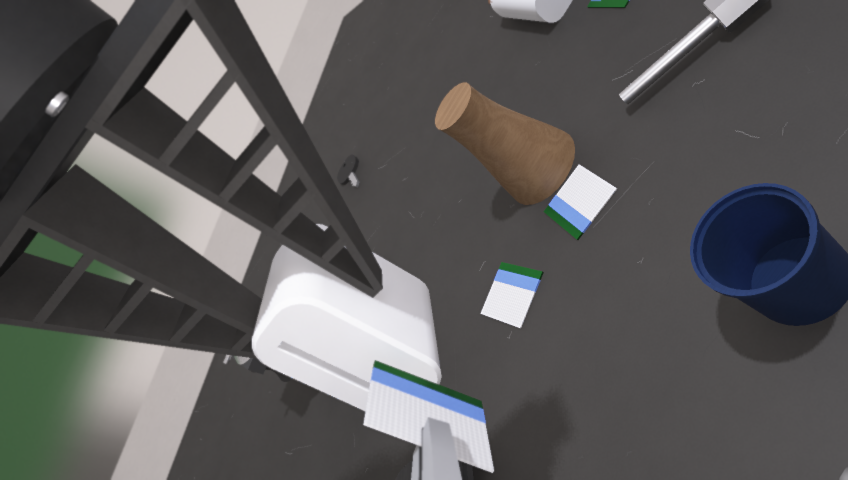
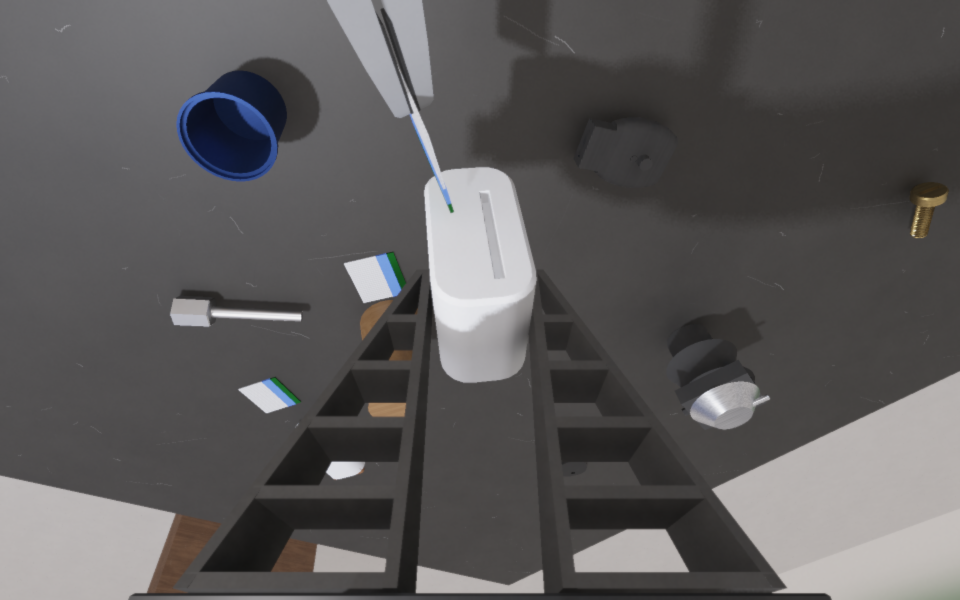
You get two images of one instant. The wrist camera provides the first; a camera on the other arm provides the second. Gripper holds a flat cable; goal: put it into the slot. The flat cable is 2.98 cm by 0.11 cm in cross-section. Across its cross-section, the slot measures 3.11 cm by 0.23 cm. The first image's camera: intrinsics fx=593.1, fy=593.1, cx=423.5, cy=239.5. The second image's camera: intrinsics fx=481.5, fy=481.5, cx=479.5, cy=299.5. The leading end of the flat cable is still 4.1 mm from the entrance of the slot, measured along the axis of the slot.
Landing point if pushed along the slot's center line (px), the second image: (435, 183)
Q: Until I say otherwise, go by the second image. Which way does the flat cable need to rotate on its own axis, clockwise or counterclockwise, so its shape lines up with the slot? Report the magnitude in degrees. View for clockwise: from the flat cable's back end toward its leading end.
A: Clockwise, 13°
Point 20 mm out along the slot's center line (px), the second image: (493, 165)
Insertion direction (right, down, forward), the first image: [-0.08, -0.51, 0.86]
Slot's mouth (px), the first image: (333, 370)
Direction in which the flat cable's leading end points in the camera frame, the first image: [0.00, -0.27, 0.96]
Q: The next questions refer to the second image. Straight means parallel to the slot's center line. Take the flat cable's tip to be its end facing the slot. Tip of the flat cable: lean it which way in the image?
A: Left
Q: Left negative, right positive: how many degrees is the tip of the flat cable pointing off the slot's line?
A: 9°
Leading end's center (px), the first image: (428, 382)
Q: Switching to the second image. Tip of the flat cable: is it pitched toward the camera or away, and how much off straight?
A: Away, 13°
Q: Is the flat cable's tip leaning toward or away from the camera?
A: It's leaning away from the camera.
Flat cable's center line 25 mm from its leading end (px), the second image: (409, 98)
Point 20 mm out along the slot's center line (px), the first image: (329, 431)
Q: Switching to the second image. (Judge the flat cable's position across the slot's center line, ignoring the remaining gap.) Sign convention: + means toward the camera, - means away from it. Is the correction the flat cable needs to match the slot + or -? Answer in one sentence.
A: The correction is +.
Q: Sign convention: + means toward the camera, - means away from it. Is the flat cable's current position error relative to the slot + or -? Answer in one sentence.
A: The error is -.
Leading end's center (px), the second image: (434, 171)
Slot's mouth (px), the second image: (491, 231)
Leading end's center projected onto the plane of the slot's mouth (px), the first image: (426, 370)
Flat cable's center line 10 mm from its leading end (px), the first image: (428, 403)
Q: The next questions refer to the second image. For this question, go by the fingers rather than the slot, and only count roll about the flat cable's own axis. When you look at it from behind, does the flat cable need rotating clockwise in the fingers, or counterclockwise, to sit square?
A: counterclockwise
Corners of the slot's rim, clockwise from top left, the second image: (480, 191), (488, 191), (505, 277), (495, 278)
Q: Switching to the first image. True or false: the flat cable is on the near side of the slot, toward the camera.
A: False
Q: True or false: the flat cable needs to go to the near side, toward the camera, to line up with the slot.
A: True
